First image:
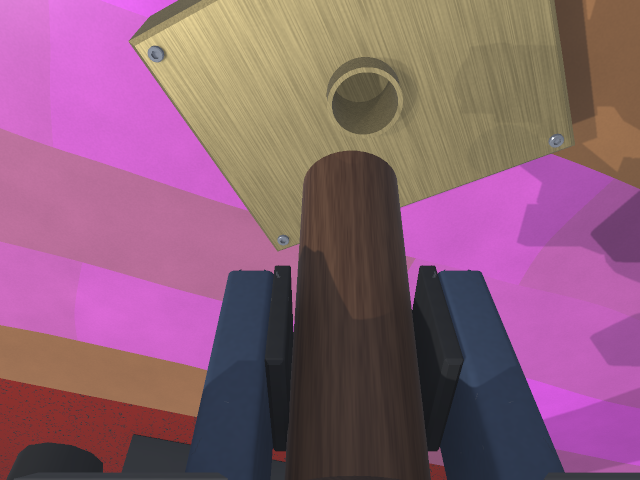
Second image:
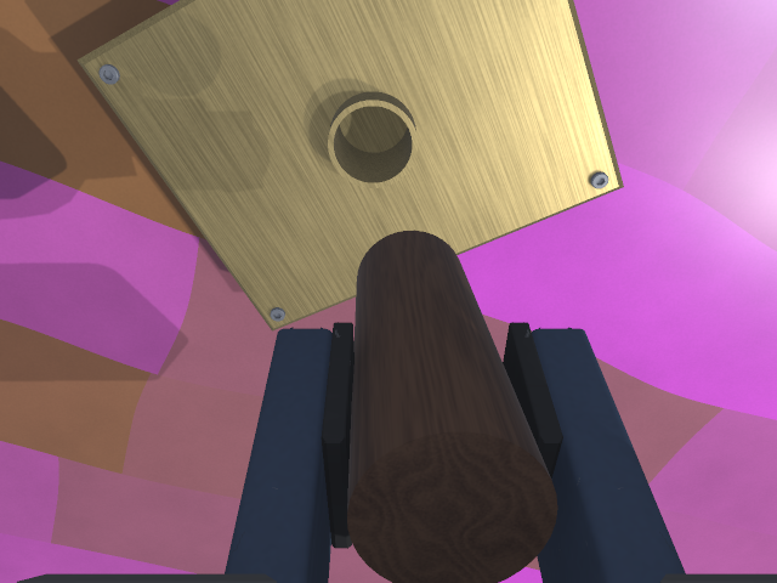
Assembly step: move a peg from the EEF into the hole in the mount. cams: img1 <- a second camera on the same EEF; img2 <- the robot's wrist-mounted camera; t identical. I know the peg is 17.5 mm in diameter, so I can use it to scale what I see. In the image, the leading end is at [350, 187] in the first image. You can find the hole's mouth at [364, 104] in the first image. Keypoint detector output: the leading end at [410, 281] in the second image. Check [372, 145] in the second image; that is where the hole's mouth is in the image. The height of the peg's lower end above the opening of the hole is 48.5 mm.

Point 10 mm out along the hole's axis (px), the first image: [367, 122]
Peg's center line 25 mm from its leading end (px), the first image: [352, 300]
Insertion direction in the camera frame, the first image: [0.01, -0.66, 0.75]
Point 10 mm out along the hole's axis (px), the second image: [372, 161]
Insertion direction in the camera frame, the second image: [-0.01, -0.55, 0.84]
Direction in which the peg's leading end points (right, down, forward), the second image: [-0.03, -0.40, 0.92]
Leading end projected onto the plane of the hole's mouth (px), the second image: [400, 172]
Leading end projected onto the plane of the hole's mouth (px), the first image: [341, 81]
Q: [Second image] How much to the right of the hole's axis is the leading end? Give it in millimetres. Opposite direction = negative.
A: 6.2
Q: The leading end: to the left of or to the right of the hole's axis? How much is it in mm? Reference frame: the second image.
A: 6.2 mm right
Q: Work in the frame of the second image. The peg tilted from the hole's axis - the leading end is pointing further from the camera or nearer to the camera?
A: Further
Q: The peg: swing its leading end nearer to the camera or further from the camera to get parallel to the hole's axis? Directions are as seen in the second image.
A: Nearer
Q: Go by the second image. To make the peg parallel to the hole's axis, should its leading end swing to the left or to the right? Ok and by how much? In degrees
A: 1° right
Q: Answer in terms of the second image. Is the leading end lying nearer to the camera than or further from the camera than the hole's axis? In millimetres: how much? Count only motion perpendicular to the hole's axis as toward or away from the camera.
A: 6.7 mm further
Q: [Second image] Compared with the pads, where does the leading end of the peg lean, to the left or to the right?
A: Left
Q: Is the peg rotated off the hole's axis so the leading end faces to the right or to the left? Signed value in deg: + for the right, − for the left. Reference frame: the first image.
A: 3
